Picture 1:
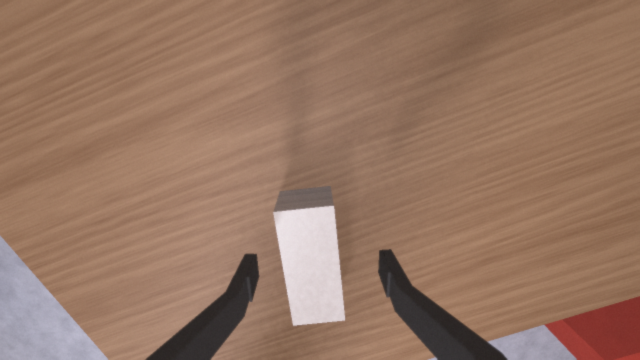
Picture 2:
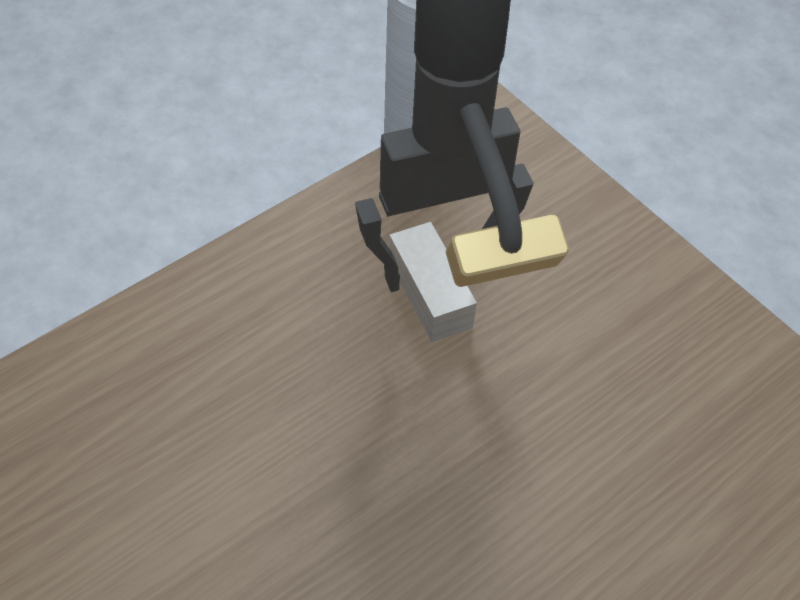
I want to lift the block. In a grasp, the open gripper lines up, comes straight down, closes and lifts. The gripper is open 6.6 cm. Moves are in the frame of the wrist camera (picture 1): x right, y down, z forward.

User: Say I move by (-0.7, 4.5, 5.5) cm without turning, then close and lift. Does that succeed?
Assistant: Yes

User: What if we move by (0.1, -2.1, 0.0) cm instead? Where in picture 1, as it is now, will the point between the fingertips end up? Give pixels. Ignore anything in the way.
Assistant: (319, 225)

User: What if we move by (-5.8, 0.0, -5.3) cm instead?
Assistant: (159, 305)
